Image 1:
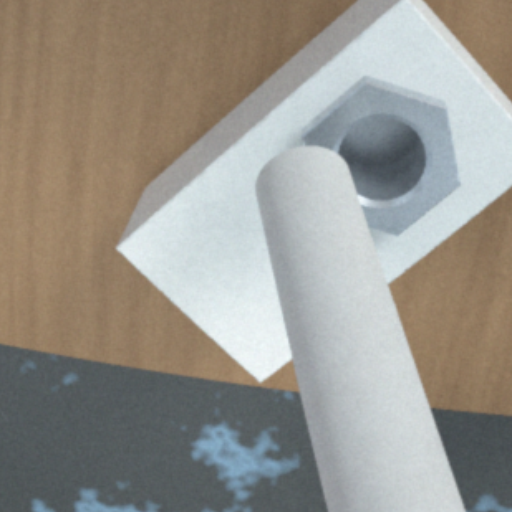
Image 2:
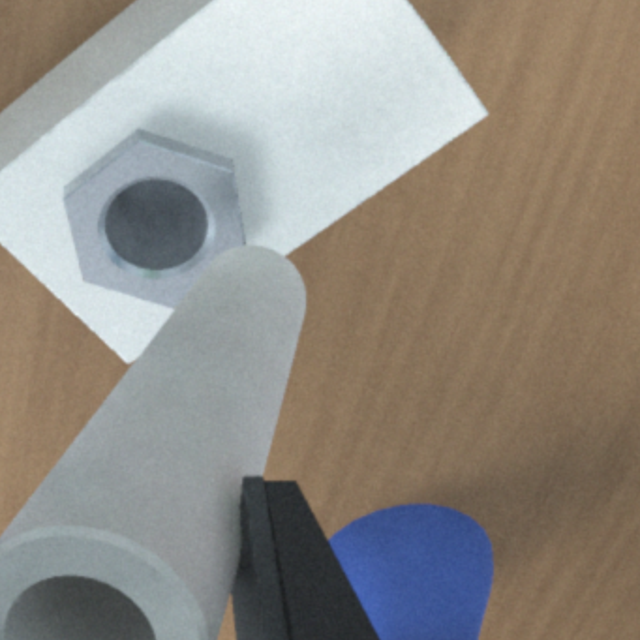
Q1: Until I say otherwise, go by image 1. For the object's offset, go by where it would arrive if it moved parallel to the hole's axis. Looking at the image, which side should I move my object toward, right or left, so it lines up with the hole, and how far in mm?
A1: Right, 17.2 mm
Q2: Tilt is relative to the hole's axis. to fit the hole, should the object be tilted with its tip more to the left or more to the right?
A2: right
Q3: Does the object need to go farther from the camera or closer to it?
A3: Farther from the camera, by 3.1 mm.
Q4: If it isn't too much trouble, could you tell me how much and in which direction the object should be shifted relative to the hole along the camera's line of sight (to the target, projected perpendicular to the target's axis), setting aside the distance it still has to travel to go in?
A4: 3.1 mm away from the camera
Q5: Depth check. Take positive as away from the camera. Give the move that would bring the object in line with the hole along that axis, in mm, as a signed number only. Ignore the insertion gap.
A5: +3.1
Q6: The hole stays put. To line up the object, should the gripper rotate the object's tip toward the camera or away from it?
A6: Rotate the tip 19.8° away from the camera.
